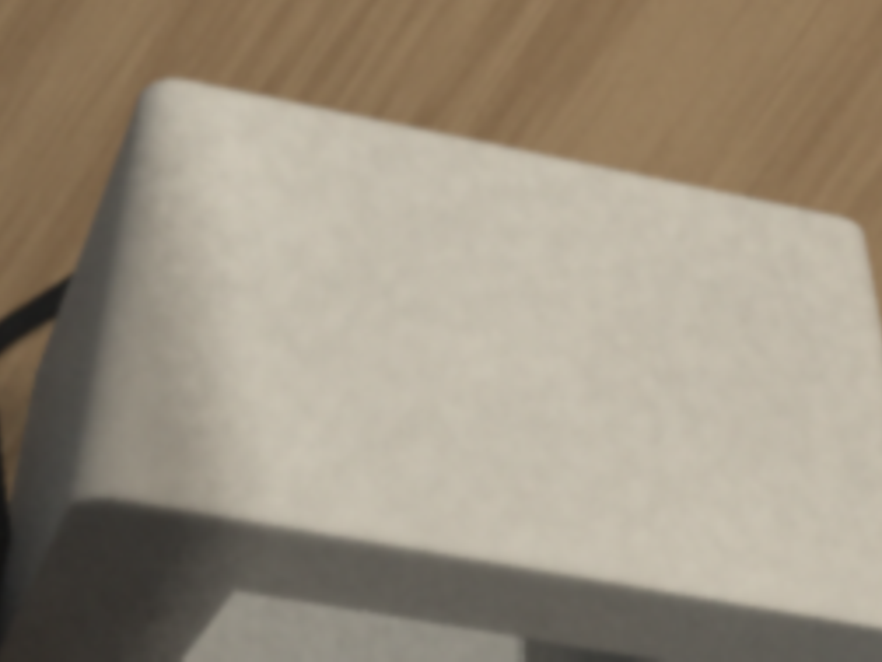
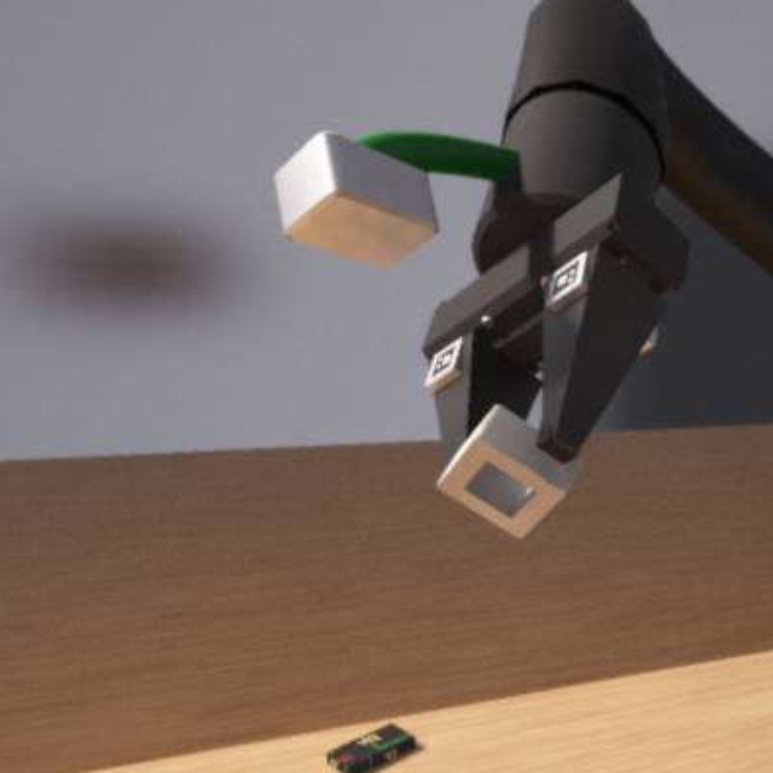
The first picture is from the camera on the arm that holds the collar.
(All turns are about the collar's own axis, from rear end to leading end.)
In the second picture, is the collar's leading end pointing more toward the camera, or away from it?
toward

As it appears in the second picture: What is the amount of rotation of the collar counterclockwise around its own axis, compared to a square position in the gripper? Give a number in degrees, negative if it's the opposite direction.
15

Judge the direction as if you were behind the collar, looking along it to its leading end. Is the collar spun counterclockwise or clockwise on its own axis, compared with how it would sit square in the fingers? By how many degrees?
clockwise, 15°

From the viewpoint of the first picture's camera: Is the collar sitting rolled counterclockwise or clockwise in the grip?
clockwise

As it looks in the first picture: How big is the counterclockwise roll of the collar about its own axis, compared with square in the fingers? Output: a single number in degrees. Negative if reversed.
-15
